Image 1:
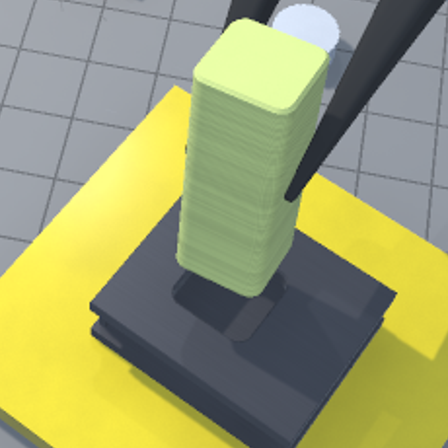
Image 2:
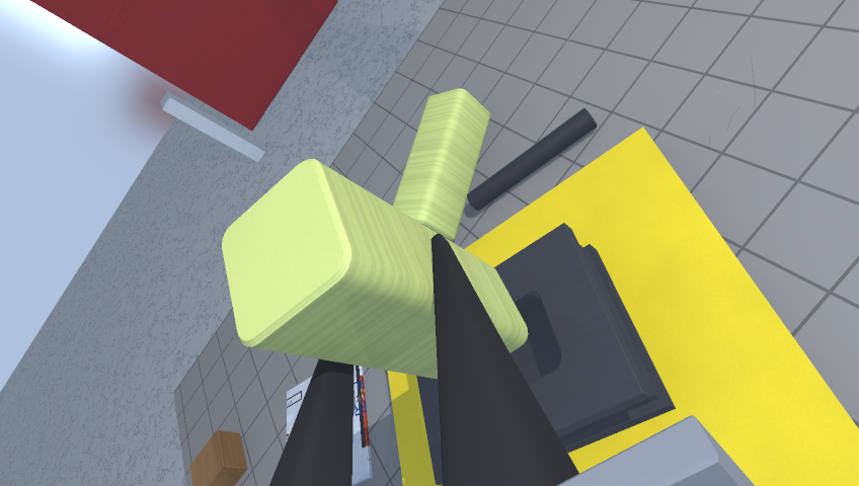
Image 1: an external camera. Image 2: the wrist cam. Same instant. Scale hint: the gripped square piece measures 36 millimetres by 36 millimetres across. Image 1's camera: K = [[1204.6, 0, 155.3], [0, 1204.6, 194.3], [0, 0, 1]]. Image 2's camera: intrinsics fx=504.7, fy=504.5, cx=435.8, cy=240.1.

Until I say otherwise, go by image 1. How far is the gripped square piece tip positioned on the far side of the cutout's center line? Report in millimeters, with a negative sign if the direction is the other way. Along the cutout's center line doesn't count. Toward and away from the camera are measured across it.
0.8
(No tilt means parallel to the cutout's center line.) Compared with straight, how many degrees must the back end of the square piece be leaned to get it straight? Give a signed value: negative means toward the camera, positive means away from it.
-11°
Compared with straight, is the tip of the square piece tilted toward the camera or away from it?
The tip is tilted 11° toward the camera.
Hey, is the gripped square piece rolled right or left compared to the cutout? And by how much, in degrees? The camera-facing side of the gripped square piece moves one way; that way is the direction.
6° right
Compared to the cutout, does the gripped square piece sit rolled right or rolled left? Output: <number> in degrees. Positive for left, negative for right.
-6
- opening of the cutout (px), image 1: [230, 287]
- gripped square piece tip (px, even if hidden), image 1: [234, 251]
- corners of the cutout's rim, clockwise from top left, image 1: [219, 232], [292, 280], [242, 345], [168, 295]
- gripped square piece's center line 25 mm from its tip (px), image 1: [240, 209]
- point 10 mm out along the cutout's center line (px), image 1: [233, 277]
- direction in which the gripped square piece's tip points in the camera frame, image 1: [-0.04, 0.66, 0.75]
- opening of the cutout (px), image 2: [513, 343]
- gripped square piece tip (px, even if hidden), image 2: [474, 322]
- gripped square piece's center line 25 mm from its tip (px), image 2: [440, 310]
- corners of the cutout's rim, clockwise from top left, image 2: [471, 326], [535, 288], [563, 364], [490, 401]
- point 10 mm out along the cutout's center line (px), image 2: [500, 337]
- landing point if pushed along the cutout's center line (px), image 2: [516, 342]
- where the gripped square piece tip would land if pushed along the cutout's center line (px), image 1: [227, 285]
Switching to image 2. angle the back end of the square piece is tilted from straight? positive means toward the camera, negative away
+11°
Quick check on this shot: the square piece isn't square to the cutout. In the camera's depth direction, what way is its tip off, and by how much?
Away from the camera, 11°
